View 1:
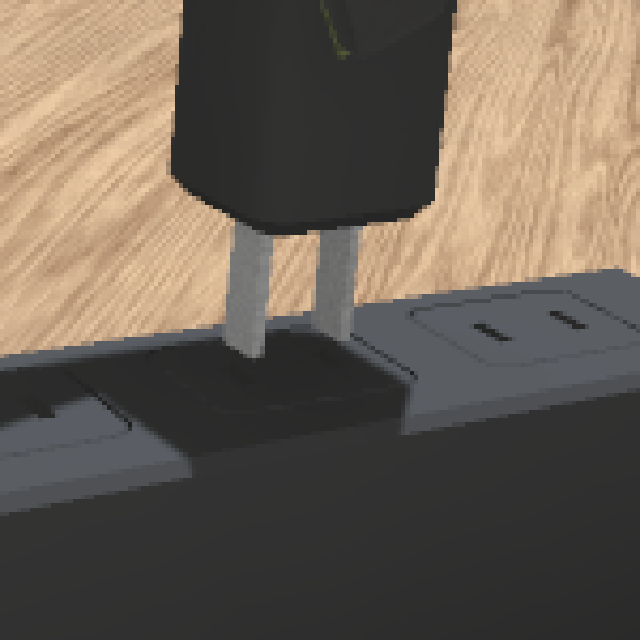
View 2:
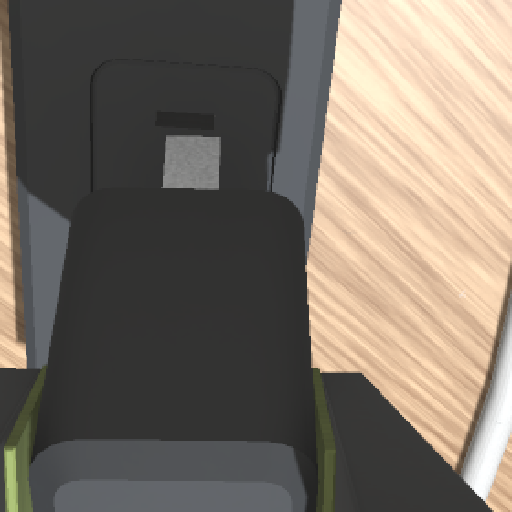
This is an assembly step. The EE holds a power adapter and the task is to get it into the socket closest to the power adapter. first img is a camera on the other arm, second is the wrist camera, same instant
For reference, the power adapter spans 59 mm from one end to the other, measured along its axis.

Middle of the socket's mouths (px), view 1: [282, 366]
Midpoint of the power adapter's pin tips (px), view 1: [286, 343]
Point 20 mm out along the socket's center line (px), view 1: [298, 208]
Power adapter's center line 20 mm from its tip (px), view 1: [302, 185]
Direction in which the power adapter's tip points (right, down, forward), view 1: [-0.12, 0.98, 0.17]
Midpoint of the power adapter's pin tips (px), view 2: [194, 185]
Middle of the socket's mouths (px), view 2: [182, 166]
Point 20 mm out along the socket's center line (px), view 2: [176, 266]
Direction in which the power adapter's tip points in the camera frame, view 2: [-0.02, -0.68, 0.74]
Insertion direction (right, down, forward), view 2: [-0.02, -0.68, 0.74]
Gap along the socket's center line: 2 mm
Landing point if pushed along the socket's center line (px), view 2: [194, 175]
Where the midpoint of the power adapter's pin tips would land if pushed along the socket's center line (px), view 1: [285, 360]
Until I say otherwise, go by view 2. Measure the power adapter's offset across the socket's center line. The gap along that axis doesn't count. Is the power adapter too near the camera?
No
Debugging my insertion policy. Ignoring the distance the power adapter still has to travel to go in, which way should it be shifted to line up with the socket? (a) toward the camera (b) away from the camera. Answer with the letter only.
a
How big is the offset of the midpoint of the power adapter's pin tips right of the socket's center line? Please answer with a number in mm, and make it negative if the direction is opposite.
2
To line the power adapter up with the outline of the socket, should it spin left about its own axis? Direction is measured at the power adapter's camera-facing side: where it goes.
No
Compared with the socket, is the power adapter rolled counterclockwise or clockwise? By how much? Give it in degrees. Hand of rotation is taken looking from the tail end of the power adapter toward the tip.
3° counterclockwise
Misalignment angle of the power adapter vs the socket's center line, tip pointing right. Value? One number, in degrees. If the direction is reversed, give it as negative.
0
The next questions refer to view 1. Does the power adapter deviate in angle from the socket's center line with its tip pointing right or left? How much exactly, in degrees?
0°
